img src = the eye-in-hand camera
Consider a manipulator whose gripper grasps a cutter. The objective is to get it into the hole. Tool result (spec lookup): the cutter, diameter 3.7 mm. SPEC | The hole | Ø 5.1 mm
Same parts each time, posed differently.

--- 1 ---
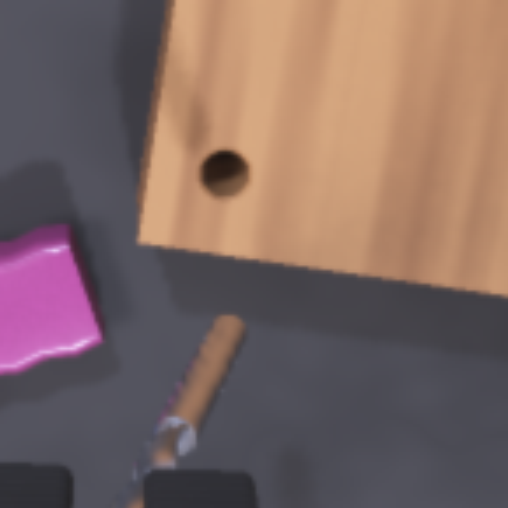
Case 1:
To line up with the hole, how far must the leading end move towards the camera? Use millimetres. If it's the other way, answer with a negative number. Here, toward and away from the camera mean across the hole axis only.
10.8
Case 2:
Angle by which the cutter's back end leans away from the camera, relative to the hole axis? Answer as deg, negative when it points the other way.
-3.5
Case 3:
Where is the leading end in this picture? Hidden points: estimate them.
(229, 331)
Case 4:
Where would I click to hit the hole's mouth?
(225, 174)
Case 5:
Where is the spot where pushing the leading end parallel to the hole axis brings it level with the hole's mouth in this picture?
(220, 274)
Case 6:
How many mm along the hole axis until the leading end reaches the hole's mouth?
16.4 mm

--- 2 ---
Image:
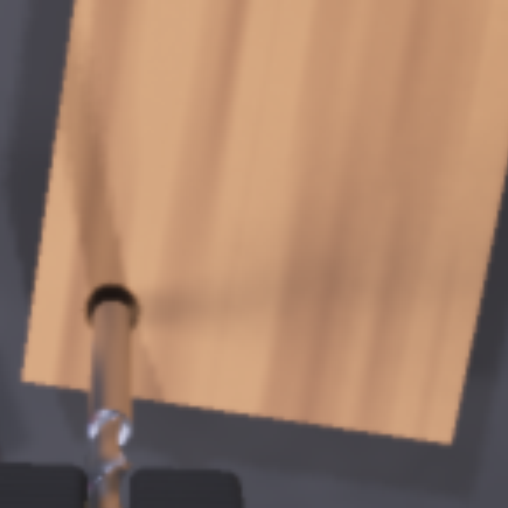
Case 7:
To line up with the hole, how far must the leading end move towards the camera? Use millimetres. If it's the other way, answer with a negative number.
0.0
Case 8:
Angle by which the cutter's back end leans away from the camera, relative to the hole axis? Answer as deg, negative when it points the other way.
0.0
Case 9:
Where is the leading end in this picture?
(112, 317)
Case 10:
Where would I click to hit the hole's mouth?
(112, 310)
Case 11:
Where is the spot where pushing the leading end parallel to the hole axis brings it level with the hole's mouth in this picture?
(112, 310)
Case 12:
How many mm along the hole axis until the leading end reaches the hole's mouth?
1.8 mm
